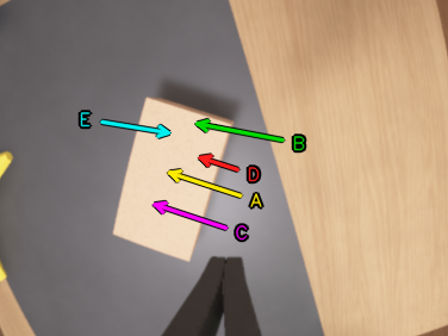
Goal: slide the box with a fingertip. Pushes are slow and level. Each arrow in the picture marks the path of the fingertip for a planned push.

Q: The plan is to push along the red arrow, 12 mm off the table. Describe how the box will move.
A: It slides, and turns counterclockwise by about 20° (seen from above).
